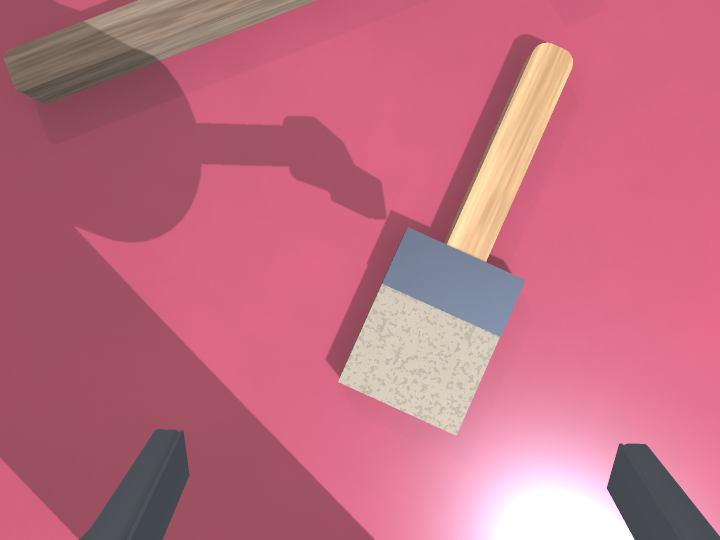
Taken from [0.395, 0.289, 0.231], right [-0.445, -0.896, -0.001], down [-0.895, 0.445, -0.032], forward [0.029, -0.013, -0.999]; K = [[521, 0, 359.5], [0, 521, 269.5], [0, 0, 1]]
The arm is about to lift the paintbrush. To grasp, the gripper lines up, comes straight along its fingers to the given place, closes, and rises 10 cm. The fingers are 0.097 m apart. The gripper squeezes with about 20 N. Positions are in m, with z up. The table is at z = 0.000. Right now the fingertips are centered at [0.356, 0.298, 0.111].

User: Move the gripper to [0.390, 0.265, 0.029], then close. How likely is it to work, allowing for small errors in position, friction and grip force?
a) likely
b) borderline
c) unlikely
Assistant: c

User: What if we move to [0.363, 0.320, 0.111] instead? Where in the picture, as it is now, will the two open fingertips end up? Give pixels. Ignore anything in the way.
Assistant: [88, 465] and [514, 478]

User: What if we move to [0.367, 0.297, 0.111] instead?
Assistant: [171, 406] and [596, 419]

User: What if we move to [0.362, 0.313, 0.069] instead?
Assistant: [179, 414] and [495, 423]

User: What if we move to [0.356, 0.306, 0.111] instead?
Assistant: [157, 467] and [583, 480]

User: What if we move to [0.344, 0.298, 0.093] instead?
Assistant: [230, 473] and [601, 485]
